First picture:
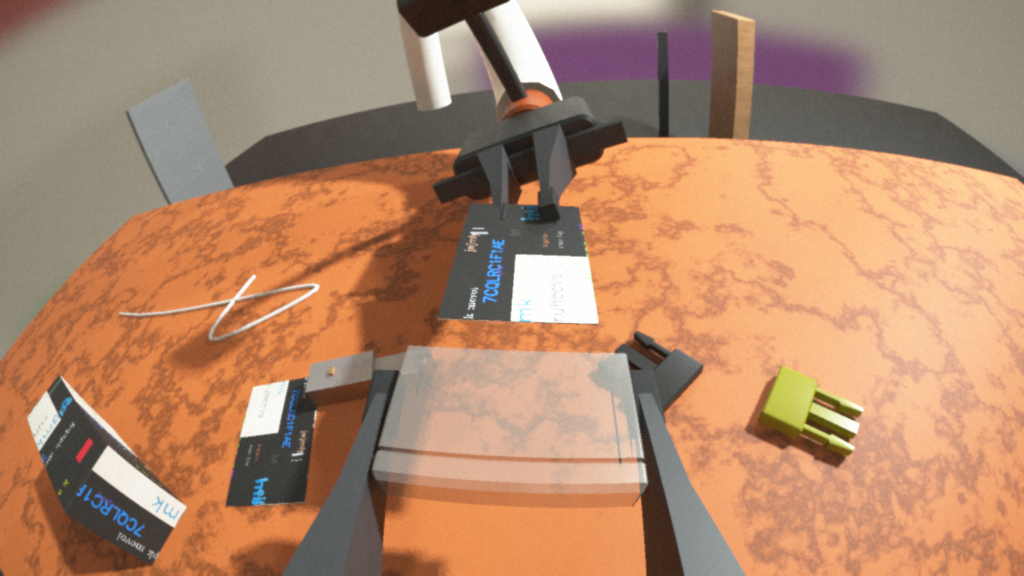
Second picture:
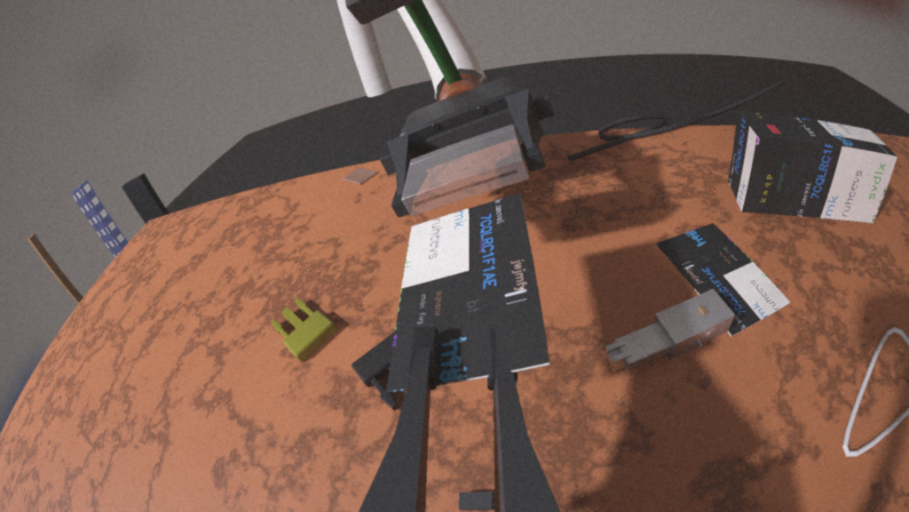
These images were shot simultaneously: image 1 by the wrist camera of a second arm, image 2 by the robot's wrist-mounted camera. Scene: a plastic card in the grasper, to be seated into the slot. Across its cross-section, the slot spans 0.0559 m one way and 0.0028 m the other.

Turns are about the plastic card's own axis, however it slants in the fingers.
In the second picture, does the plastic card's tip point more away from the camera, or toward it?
Away
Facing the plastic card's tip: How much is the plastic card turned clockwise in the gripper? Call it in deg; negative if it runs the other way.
+22
